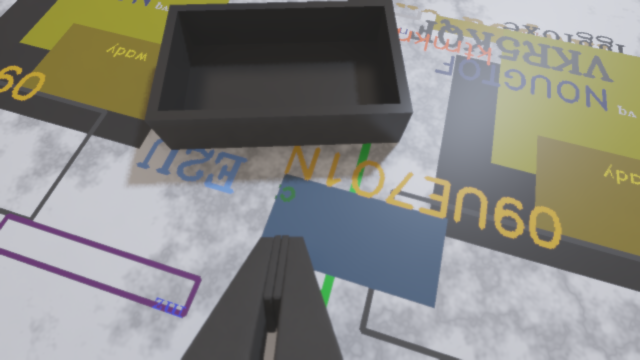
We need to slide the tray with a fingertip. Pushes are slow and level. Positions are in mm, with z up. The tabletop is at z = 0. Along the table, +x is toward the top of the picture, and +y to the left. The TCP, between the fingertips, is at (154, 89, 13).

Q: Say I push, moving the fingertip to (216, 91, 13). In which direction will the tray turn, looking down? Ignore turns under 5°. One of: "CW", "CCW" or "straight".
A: straight

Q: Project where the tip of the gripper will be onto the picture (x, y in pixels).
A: (285, 98)

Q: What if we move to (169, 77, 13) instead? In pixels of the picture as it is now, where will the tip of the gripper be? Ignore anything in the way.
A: (318, 208)

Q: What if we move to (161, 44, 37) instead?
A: (443, 208)
